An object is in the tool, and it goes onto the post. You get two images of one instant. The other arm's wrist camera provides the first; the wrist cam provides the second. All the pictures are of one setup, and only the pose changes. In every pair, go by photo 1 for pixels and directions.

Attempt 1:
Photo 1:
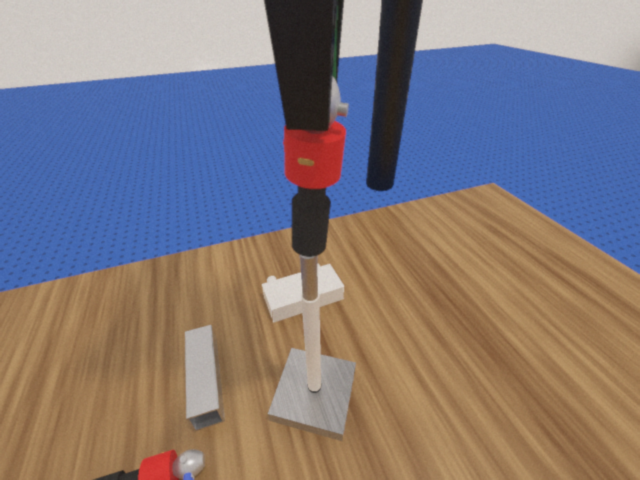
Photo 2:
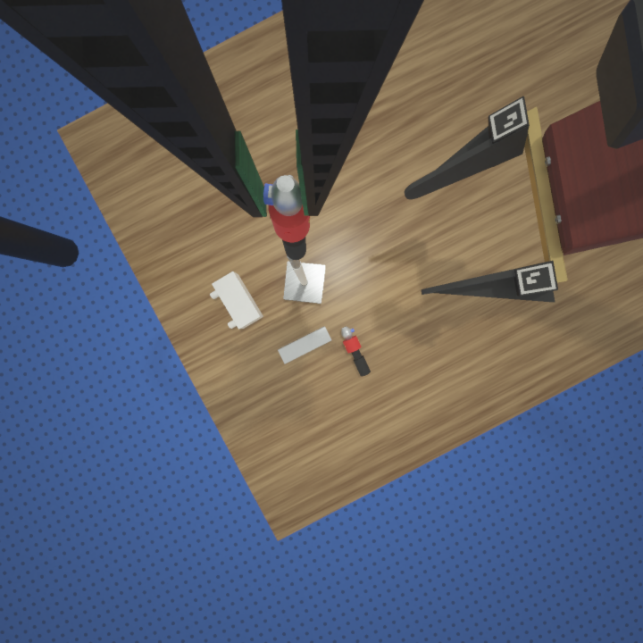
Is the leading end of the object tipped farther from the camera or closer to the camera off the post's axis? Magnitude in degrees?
4 degrees farther
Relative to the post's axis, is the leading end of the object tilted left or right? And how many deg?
4 degrees left
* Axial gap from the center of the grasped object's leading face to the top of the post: 0.008 m

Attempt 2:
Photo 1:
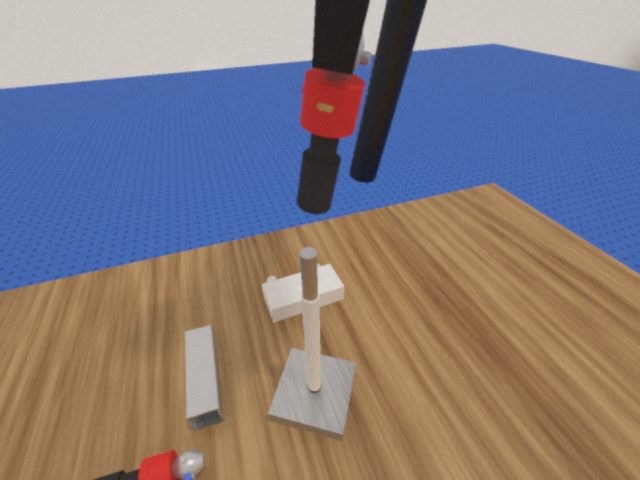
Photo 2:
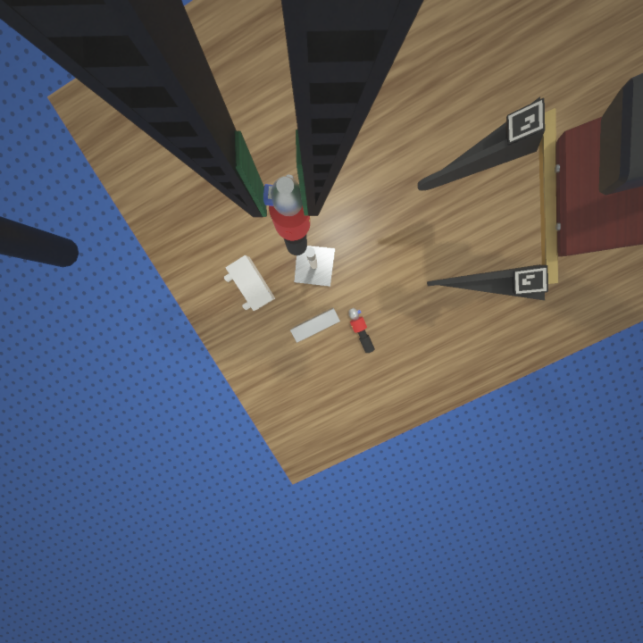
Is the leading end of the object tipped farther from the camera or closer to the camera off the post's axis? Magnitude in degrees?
4 degrees farther
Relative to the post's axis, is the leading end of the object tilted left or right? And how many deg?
9 degrees left
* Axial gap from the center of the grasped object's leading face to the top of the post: 0.020 m

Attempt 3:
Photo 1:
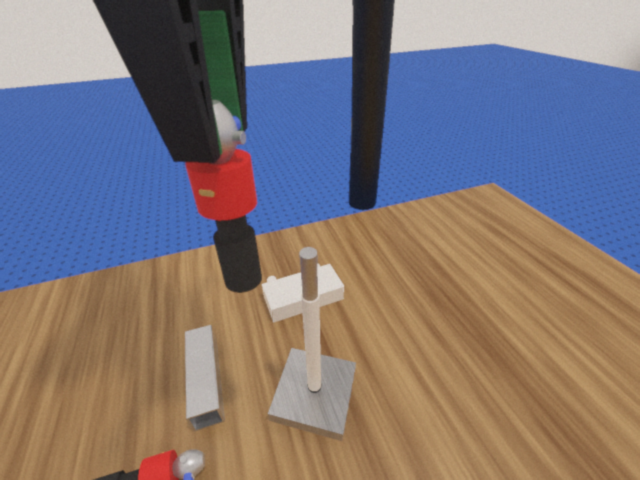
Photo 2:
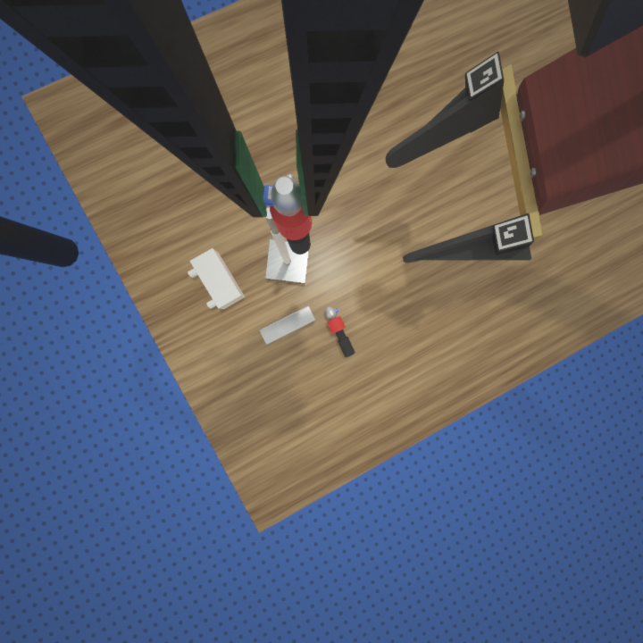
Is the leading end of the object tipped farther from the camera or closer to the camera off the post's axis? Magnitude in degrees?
3 degrees closer
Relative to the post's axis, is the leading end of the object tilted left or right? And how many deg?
1 degree left
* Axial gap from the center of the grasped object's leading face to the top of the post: 0.002 m

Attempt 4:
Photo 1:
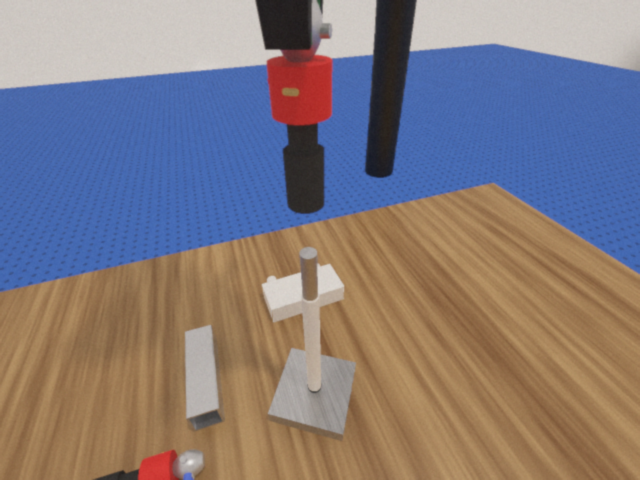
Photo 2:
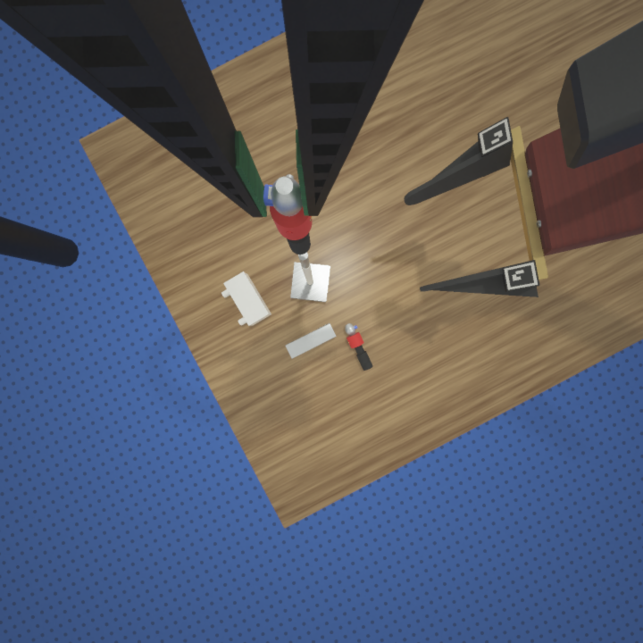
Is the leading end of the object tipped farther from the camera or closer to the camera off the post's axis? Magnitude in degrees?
0 degrees
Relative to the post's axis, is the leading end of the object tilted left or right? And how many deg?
0 degrees
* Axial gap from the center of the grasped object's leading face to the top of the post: 0.025 m
